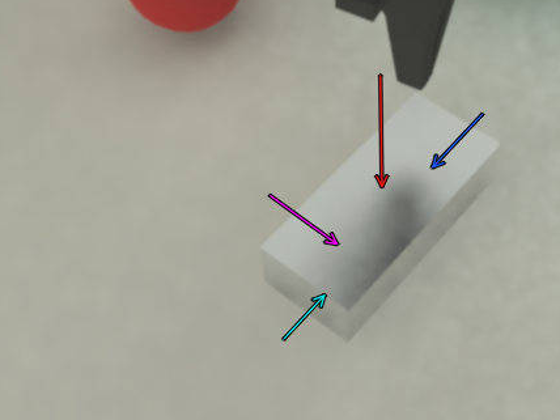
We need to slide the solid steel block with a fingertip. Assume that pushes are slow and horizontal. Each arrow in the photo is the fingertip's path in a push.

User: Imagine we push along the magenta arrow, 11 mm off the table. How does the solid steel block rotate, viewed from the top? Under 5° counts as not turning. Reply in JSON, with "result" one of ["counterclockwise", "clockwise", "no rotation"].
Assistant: {"result": "counterclockwise"}
